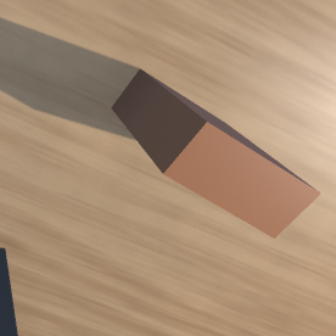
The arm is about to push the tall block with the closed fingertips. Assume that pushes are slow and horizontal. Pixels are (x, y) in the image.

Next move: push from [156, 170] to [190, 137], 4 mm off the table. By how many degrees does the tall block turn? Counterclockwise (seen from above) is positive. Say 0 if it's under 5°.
26
